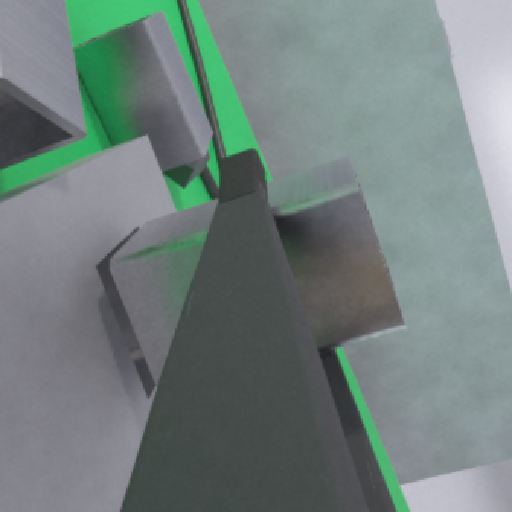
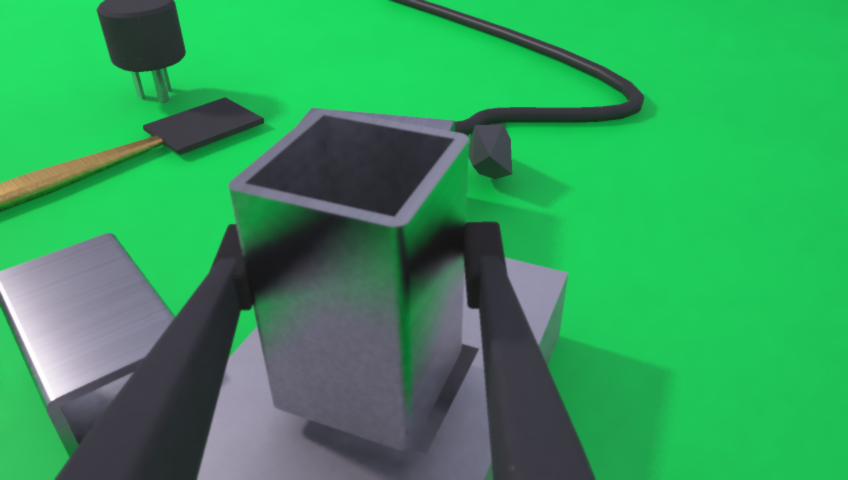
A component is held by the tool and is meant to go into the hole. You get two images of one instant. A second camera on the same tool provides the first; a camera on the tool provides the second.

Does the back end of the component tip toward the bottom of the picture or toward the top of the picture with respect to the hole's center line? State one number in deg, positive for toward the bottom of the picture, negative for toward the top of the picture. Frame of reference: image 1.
0
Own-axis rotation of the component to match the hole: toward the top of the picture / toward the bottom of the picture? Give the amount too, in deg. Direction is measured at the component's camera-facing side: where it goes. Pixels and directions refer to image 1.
1° up
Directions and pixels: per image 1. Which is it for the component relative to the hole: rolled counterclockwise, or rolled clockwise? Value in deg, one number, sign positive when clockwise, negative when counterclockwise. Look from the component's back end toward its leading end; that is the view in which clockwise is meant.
-1
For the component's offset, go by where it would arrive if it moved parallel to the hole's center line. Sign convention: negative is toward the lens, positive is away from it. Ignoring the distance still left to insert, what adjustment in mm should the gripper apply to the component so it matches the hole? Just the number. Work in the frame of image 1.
5.1
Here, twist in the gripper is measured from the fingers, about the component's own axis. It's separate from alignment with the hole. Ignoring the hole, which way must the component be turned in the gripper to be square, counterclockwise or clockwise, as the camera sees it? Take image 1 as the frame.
It must be turned counterclockwise in the gripper.
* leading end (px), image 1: (154, 301)
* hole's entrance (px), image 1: (142, 304)
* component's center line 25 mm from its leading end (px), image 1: (261, 269)
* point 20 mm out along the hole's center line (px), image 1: (223, 279)
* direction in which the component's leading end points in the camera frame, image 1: [-0.93, 0.32, 0.18]
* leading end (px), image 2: (371, 373)
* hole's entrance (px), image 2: (388, 376)
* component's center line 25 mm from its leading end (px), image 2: (363, 279)
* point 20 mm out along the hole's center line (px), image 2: (384, 305)
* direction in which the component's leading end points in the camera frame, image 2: [0.01, 0.81, 0.59]
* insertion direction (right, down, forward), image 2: [0.01, 0.81, 0.59]
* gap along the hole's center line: 4.9 mm
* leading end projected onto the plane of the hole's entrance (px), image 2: (372, 390)
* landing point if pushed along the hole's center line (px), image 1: (134, 307)
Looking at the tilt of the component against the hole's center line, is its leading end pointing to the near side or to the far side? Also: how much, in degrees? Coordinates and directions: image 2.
0°
